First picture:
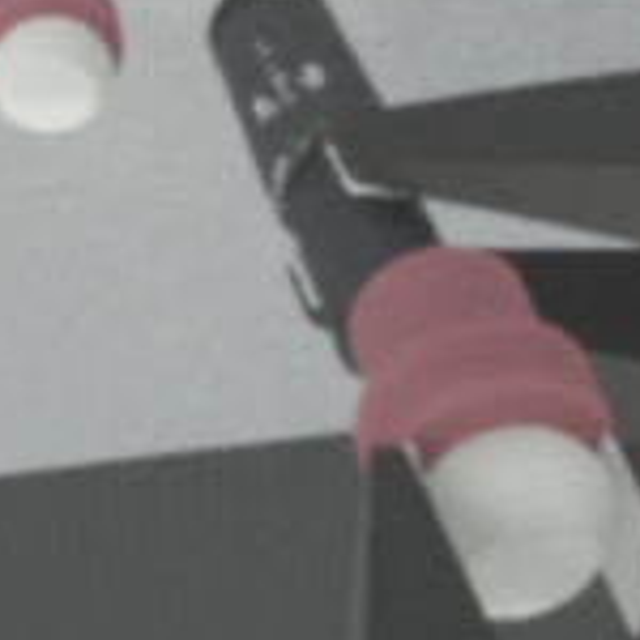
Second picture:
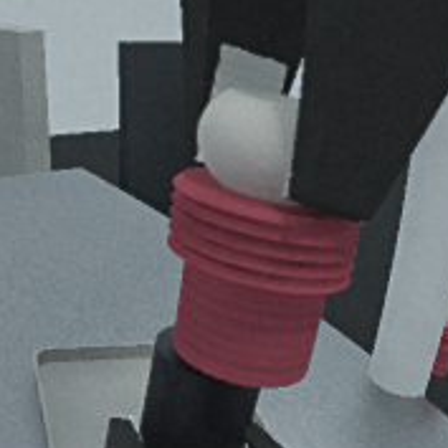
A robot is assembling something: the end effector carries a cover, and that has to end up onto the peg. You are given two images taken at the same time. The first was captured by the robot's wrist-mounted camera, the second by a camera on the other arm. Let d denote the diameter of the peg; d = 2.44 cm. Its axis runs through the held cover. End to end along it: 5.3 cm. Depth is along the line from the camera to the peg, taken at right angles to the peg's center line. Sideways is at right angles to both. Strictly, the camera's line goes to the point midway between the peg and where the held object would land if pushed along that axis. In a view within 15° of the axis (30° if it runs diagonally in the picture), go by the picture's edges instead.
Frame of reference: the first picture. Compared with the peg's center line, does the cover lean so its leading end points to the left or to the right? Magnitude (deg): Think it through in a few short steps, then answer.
Leading end at [436, 315]
50 mm back along its center line: [526, 559]
If it were straight, that would be at [539, 556]
The difference has a component of 12.9 px to the left
At about 7.25 px/mm, that's 12.9 / 7.25 = 1.8 mm
Its tail end leans asin(1.8 / 50) = 2° that way, so its leading end points to the right
Final answer: right, 2 degrees

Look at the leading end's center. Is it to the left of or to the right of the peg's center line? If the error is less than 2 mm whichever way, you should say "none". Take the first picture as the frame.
right

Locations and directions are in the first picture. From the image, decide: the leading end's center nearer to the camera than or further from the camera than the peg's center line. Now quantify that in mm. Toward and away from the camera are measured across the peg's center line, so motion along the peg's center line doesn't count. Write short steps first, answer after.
The first picture: leading end at [436, 315], peg at [407, 332]
The second picture: leading end at [240, 352], peg at [211, 350]
Let g be the gap along the axis, d the offset away from the first picture's camera, and s the offset to the right in the first picture
s ≈ 5.6 mm
In the first picture it looks -0.7 mm out along the axis: 0.71 g + 0.71 d - 0.01 s = -0.7
In the second picture it looks 1.0 mm out along the axis: 0.9 g - 0.39 d - 0.21 s = 1.0
Solving: g = 1.4 mm, d = -2.3 mm
Final answer: nearer, 2.3 mm

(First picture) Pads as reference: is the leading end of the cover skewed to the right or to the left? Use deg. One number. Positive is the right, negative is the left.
-2
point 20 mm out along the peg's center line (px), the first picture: [442, 418]
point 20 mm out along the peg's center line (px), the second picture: [229, 262]
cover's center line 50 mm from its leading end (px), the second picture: [280, 112]
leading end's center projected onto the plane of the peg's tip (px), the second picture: [239, 359]
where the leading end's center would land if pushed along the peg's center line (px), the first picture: [434, 309]

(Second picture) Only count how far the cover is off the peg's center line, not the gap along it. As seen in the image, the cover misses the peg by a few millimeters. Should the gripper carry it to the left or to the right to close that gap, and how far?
To the left, 6.1 mm

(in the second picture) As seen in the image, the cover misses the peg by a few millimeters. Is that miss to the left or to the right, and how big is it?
To the right, 6.1 mm
